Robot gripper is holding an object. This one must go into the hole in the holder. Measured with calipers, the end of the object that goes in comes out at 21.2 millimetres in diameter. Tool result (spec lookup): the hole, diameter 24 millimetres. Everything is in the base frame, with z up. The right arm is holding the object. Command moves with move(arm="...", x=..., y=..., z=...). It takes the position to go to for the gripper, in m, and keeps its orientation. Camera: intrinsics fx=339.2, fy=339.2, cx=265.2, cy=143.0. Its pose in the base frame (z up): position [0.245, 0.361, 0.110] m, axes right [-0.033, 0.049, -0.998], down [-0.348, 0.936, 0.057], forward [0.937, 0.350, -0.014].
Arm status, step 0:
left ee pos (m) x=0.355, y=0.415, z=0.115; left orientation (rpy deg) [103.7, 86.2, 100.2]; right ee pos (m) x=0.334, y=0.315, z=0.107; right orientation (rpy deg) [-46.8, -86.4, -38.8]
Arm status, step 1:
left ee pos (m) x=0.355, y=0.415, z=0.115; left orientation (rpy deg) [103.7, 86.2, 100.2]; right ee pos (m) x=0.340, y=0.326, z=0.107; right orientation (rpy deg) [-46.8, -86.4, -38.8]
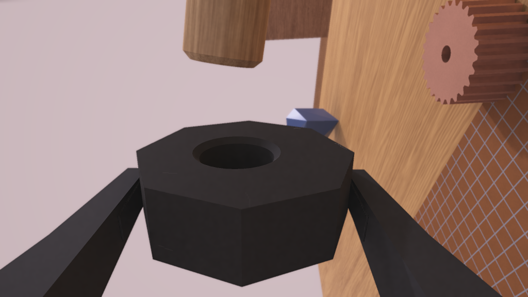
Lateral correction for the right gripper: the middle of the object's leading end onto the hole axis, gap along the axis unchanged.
move(arm="right", x=0.348, y=0.326, z=0.104)

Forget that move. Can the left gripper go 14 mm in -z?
move(arm="left", x=0.355, y=0.415, z=0.101)
